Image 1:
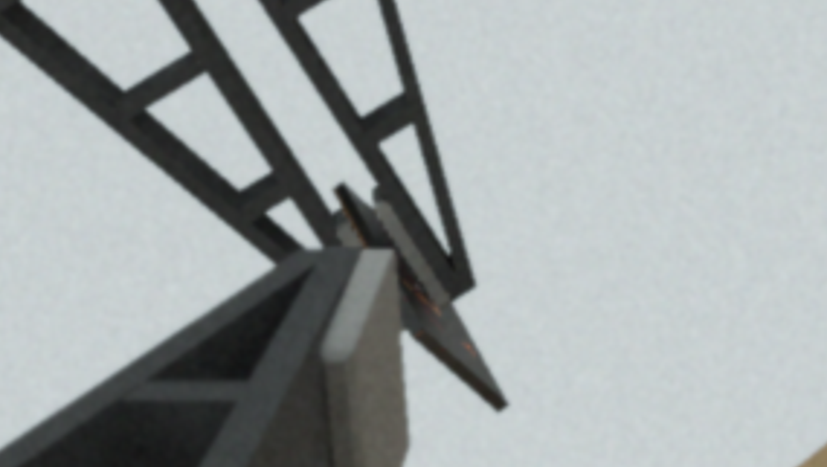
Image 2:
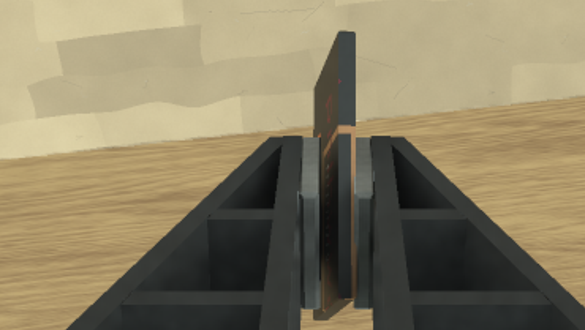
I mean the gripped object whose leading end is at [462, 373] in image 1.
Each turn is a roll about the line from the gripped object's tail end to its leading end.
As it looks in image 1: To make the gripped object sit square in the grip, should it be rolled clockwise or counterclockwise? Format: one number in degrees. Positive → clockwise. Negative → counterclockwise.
8
